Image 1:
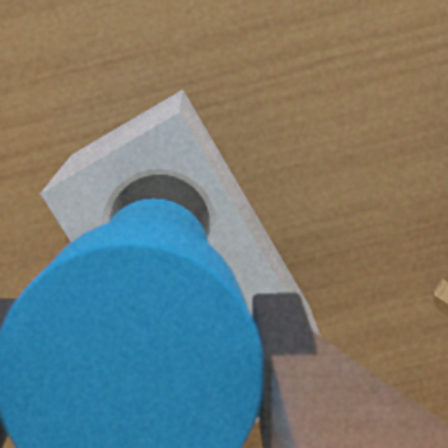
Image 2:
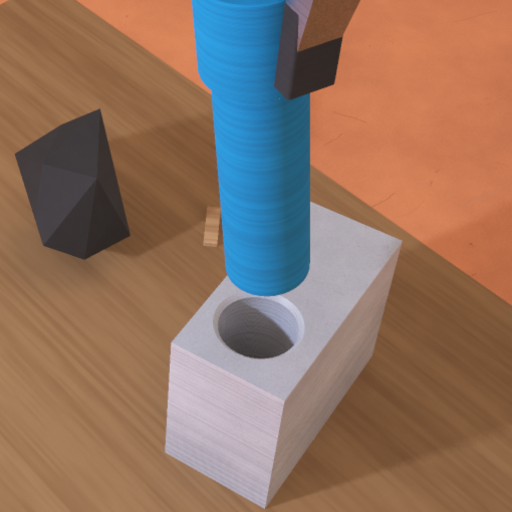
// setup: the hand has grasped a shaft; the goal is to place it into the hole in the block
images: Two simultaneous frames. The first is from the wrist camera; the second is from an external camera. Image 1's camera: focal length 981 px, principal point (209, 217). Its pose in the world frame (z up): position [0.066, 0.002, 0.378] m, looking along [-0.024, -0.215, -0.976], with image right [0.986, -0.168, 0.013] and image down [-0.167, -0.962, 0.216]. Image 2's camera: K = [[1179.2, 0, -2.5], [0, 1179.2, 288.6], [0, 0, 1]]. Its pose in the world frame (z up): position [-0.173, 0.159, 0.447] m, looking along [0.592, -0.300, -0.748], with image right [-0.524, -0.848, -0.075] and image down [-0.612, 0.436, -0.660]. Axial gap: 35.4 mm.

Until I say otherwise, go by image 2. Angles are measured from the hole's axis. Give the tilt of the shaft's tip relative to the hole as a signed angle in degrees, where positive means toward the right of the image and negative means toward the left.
+7°
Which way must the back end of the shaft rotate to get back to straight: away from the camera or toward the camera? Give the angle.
Away from the camera, 4°
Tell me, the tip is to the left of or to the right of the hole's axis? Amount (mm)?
0.1 mm right
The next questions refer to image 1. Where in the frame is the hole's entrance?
(159, 225)
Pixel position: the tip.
(154, 254)
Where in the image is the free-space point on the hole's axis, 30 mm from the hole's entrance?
(155, 249)
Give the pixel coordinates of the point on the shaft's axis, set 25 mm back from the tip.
(151, 266)
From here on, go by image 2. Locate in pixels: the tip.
(267, 264)
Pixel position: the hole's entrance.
(258, 324)
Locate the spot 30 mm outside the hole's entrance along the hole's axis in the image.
(265, 273)
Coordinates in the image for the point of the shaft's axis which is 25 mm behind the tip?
(265, 219)
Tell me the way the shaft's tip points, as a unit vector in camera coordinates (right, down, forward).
[0.20, 0.62, 0.76]
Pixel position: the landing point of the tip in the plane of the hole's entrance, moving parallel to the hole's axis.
(258, 324)
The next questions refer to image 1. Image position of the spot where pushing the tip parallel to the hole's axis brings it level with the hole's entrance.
(158, 225)
